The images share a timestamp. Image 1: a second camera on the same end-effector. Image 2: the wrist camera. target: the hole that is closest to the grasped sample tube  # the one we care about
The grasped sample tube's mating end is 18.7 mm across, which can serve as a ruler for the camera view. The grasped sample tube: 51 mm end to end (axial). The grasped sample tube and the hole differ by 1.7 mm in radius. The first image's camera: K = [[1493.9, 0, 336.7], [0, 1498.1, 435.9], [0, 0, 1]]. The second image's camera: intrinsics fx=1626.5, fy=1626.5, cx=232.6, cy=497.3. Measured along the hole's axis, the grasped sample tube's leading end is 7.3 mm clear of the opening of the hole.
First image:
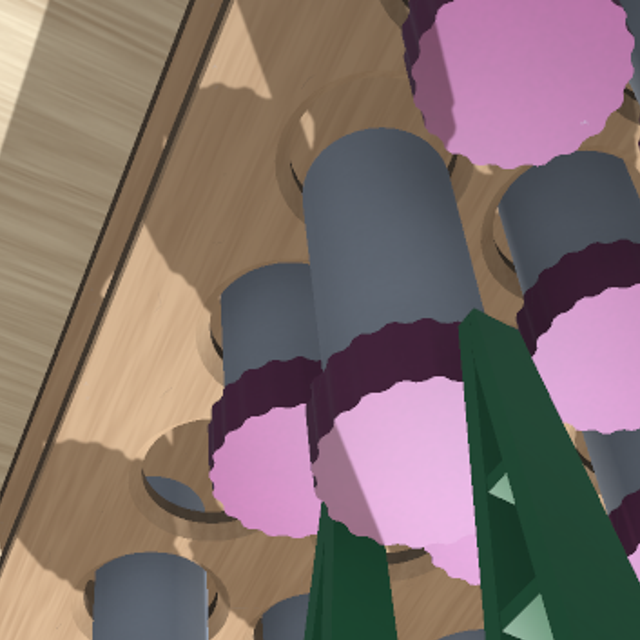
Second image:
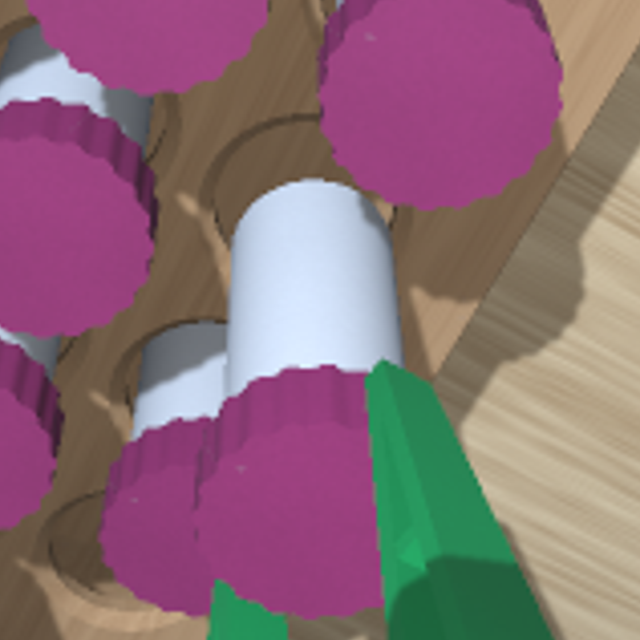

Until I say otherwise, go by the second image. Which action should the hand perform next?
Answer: It's lined up and straight, so slide it straight in.
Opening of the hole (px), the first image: [375, 161]
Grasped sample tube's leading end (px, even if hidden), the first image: [375, 189]
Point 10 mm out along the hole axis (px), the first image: [383, 204]
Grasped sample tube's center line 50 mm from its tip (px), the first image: [425, 457]
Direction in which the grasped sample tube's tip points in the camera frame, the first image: [-0.08, -0.67, 0.74]
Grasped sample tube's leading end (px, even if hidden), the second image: [311, 249]
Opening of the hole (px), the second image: [305, 214]
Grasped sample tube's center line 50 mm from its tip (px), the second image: [319, 516]
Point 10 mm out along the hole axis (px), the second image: [305, 256]
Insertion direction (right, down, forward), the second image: [0.03, -0.62, 0.79]
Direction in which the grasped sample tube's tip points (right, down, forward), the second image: [0.03, -0.62, 0.79]
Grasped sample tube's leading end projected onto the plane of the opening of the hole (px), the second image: [311, 218]
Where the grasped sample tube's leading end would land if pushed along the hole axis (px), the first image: [370, 158]
